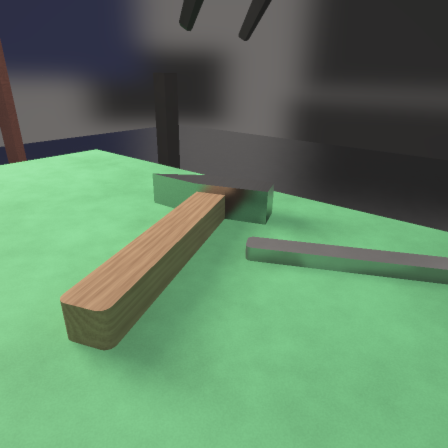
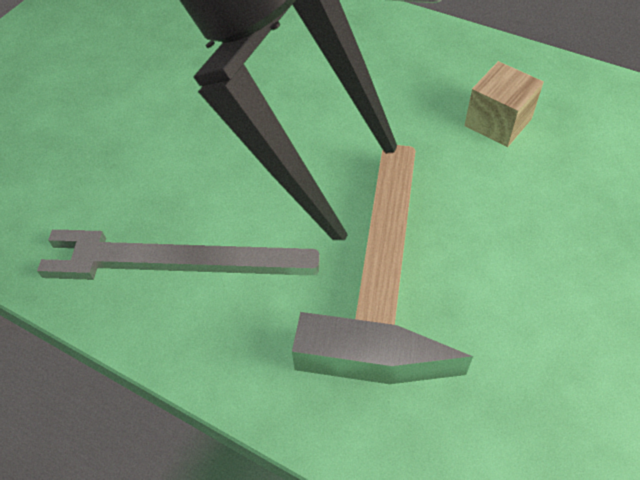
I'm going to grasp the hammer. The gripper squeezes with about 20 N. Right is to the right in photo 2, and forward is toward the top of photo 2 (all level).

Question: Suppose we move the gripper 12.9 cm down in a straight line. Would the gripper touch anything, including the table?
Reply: Yes.
